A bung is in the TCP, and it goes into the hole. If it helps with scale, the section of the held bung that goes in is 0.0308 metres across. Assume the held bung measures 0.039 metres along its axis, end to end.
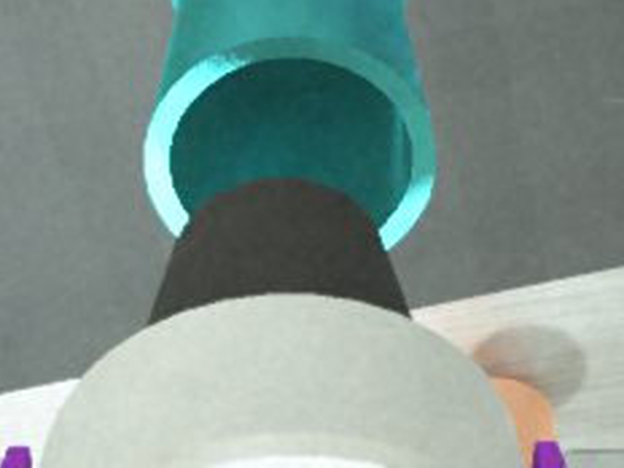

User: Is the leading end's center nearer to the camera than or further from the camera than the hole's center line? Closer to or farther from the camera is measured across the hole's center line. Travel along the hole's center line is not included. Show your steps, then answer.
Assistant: Leading end at [279, 266], hole at [290, 164]
Gap along the axis ≈ 11.7 mm
Pushed straight in, it lands at [279, 196]
Its miss has a component of 32.1 px further from the camera
Scale that way ≈ 6.52 px/mm
Offset = 32.1 / 6.52 = 4.9 mm
Answer: further
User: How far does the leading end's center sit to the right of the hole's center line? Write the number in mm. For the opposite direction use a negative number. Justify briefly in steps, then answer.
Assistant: Leading end at [279, 266], hole at [290, 164]
Gap along the axis ≈ 11.7 mm
Pushed straight in, it lands at [279, 196]
Its miss has a component of 11.2 px to the left
Scale that way ≈ 7.82 px/mm
Offset = 11.2 / 7.82 = 1.4 mm
Answer: -1.4
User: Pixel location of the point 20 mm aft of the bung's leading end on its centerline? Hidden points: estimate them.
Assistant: [281, 427]
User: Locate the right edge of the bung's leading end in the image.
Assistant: [385, 263]
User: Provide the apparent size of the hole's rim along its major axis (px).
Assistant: 244 px
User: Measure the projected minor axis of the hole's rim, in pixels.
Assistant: 204 px
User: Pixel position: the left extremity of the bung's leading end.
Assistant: [171, 268]
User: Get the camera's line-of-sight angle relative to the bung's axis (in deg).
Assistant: 44°
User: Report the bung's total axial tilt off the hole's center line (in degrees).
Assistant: 1°
